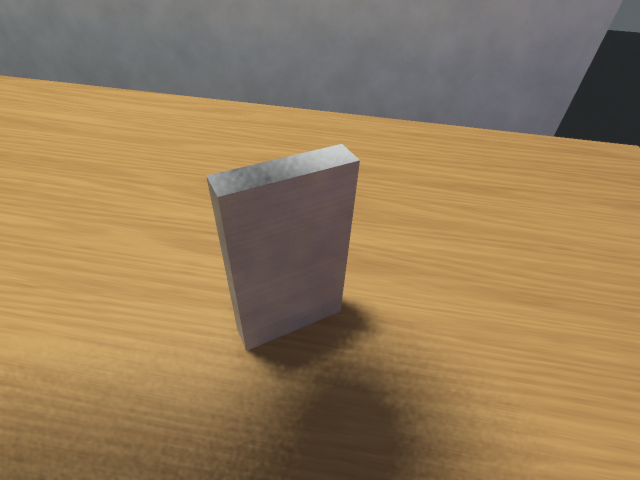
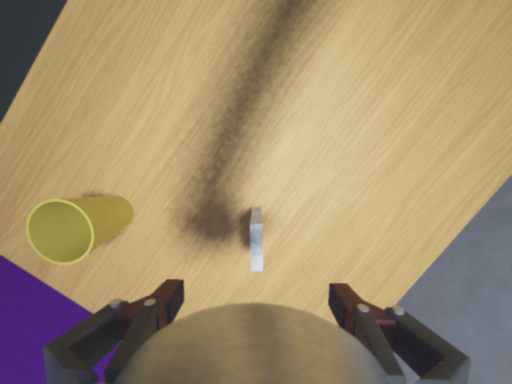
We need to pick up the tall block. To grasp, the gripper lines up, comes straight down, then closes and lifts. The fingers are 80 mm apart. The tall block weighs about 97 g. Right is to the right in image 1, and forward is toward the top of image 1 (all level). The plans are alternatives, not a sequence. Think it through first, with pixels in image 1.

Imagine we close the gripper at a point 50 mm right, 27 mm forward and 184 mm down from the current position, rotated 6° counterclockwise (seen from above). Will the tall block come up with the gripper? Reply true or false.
Open fingertips: (284, 168) and (371, 259)
Their height above the table: 80 mm
Way in: clear.
The fingers overlap it by 30 mm from their tips.
Width at the pads: 16 mm
Once gripped, the pads press on it head-on.
Weight: about 97 g
Center of mass: (288, 258), 20 mm horizontally from the middle of where it's gripped
The pads can hold that.
Answer: true

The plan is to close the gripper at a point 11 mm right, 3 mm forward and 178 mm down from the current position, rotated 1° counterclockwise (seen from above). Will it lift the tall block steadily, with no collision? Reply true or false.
Open fingertips: (210, 179) and (265, 294)
Their height above the table: 86 mm
Way in: clear.
The fingers overlap it by 24 mm from their tips.
Width at the pads: 15 mm
Once gripped, the pads press on it head-on.
Weight: about 97 g
Center of mass: (288, 258), 28 mm horizontally from the middle of where it's gripped
The pads can hold that.
Answer: true

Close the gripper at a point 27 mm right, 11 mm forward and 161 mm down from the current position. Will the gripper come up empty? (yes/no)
Open fingertips: (240, 141) and (307, 247)
Their height above the table: 104 mm
Way in: clear.
The fingers overlap it by 6 mm from their tips.
Width at the pads: 15 mm
Once gripped, the pads press on it head-on.
Weight: about 97 g
Center of mass: (288, 258), 8 mm horizontally from the middle of where it's gripped
The pads can hold that.
Answer: no

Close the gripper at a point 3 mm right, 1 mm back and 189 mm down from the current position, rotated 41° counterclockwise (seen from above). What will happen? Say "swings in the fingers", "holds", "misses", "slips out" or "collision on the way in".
Open fingertips: (144, 225) and (296, 282)
Their height above the table: 76 mm
Way in: clear.
The fingers overlap it by 34 mm from their tips.
They meet a corner or a slope.
That's too steep for friction to hold.
Answer: slips out

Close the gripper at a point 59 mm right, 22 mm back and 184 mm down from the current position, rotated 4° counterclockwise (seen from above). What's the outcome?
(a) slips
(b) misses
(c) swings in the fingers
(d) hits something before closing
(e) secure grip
Open fingertips: (298, 226) and (409, 368)
Their height above the table: 80 mm
Way in: a finger hits the tall block at (284, 176).
Answer: d

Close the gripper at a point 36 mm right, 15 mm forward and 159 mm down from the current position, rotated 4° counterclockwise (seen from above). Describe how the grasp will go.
Open fingertips: (254, 135) and (340, 233)
Their height above the table: 106 mm
Way in: clear.
The fingers overlap it by 4 mm from their tips.
Width at the pads: 15 mm
Once gripped, the pads press on it head-on.
Weight: about 97 g
Center of mass: (288, 258), 1 mm horizontally from the middle of where it's gripped
The pads can hold that.
Answer: It's held firmly, and lifts cleanly.
